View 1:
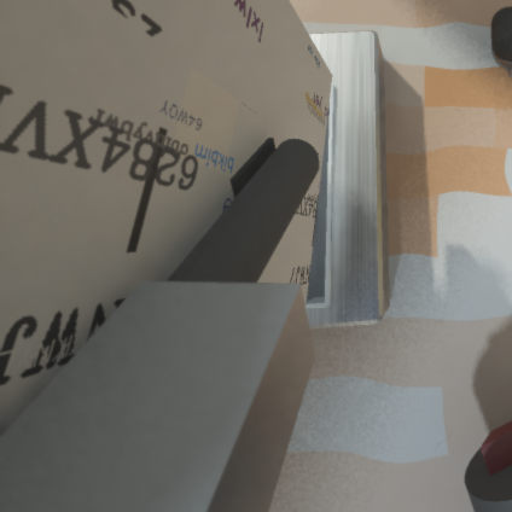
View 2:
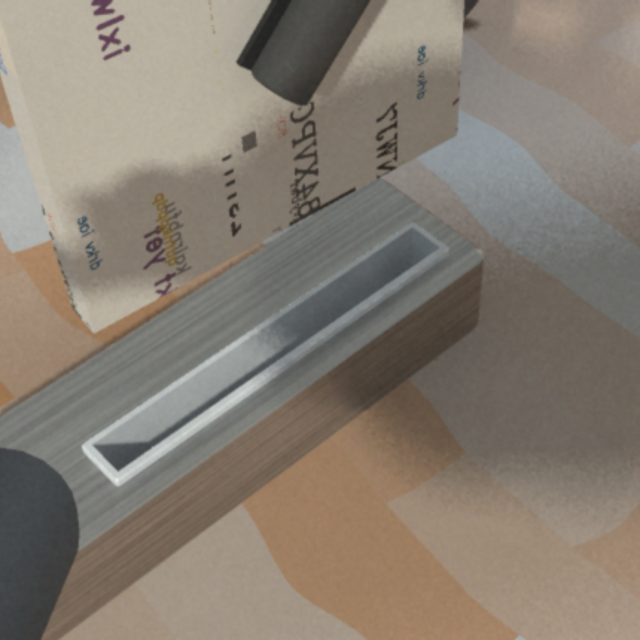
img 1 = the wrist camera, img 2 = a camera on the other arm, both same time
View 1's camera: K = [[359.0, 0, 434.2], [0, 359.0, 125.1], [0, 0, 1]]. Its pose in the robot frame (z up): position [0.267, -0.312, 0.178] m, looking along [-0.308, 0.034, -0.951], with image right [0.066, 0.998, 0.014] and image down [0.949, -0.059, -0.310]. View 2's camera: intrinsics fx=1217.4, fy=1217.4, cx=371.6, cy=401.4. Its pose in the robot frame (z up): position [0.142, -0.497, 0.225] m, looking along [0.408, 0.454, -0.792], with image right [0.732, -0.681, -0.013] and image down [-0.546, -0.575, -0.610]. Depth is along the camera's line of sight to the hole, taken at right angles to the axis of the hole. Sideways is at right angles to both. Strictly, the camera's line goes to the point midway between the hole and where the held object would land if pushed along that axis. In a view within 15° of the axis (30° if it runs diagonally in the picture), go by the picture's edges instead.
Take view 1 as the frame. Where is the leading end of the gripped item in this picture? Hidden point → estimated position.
(308, 193)

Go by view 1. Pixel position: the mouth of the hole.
(316, 185)

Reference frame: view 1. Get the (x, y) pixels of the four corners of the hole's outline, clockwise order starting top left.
(310, 88), (330, 87), (324, 302), (300, 304)

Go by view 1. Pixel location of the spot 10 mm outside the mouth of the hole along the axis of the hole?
(309, 181)

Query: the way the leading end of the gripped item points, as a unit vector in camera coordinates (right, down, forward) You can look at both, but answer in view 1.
[-0.01, 0.31, 0.95]

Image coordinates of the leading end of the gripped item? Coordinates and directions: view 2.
(276, 220)

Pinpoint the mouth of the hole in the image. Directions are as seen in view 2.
(276, 340)

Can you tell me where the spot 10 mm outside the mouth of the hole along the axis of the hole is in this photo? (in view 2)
(273, 308)

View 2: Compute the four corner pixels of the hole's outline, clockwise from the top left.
(91, 444), (412, 227), (440, 247), (118, 471)

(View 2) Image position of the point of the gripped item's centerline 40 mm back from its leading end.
(259, 54)

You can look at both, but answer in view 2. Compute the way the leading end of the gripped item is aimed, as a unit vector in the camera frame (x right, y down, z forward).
[0.01, 0.61, 0.79]

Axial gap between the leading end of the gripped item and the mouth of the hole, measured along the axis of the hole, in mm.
27 mm

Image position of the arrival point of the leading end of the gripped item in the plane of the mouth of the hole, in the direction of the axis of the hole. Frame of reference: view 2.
(285, 309)

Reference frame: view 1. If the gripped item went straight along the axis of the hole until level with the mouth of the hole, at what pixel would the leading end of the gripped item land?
(328, 202)

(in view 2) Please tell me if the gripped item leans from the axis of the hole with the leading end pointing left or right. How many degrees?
0.0°

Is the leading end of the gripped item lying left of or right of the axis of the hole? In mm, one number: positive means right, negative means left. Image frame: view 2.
3

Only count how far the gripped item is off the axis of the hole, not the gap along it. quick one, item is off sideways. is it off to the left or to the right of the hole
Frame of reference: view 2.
to the right

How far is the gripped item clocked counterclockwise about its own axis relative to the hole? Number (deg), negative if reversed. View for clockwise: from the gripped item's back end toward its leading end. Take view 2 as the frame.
-4.8

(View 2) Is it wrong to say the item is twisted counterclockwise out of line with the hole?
Yes

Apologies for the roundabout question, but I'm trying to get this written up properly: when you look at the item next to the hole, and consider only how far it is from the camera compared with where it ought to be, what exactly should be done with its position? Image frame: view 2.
Move it closer to the camera

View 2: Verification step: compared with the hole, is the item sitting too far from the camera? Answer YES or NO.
YES
